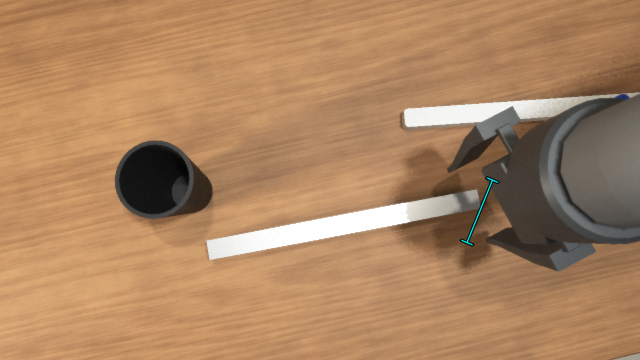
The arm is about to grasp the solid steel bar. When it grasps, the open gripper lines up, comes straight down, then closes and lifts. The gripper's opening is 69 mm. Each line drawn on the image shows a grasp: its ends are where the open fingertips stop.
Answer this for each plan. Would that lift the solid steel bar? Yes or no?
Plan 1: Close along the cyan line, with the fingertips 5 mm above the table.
No
